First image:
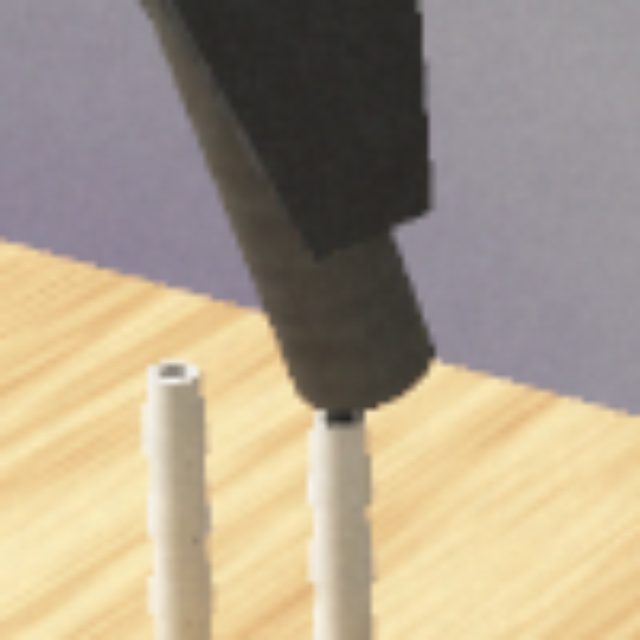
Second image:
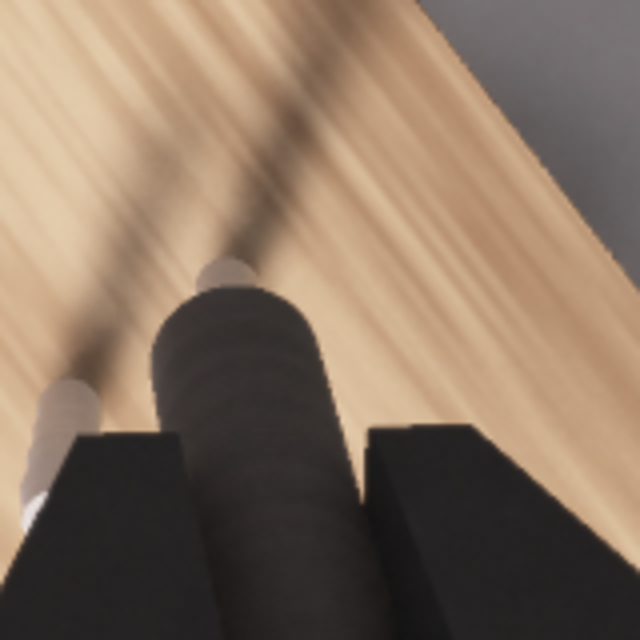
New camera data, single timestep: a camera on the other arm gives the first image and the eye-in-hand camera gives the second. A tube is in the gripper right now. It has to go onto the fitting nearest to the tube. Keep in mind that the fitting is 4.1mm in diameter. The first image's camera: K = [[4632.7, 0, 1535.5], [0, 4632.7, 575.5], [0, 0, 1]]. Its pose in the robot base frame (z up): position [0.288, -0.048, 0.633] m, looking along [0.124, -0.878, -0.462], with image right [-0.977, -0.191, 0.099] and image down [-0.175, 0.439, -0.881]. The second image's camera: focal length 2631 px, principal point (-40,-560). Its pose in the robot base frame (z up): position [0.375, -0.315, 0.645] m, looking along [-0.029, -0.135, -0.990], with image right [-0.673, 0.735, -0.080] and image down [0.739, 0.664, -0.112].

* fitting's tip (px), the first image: (339,418)
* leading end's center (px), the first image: (365,370)
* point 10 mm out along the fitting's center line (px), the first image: (335,271)
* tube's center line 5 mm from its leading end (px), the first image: (341,307)
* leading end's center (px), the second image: (234,360)
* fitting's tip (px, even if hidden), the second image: (236,382)
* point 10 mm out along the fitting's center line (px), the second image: (241,432)
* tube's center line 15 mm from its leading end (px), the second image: (273,538)
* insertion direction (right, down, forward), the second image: [0.08, 0.11, 0.99]
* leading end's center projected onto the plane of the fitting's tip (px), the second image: (233,347)
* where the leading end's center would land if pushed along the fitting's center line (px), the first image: (366,413)

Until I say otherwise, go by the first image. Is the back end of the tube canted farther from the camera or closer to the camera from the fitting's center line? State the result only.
closer

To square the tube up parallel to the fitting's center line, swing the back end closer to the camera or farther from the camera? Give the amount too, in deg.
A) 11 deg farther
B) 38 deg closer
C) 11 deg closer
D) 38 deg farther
A

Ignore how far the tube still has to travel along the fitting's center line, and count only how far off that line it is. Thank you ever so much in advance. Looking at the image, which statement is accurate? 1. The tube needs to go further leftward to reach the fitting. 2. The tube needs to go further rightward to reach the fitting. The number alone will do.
1

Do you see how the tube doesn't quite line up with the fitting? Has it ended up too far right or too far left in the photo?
It's ended up too far right.

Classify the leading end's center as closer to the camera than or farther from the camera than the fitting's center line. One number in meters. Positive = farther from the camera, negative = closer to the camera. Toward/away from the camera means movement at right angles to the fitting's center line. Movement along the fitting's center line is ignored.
0.0007

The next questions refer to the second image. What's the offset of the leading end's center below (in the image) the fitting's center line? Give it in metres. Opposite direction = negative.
-0.0018
